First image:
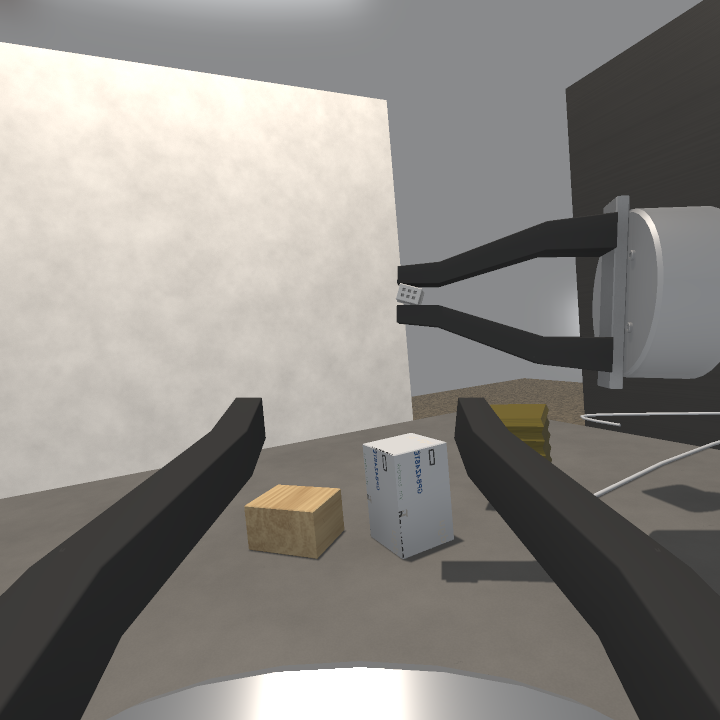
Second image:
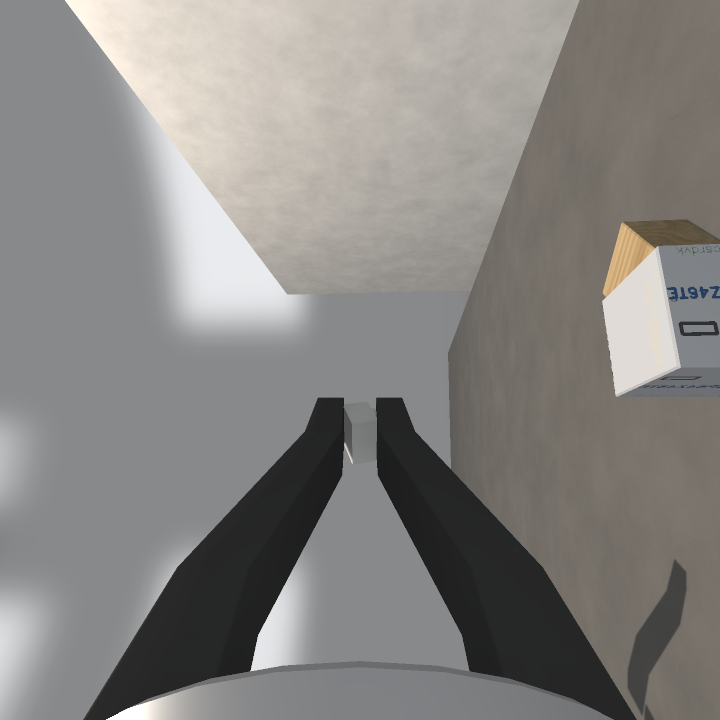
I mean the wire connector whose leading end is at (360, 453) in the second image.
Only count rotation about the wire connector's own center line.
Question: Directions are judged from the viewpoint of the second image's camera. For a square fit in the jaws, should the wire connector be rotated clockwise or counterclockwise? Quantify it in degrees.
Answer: 15 deg clockwise

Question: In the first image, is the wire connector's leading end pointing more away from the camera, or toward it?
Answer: Toward
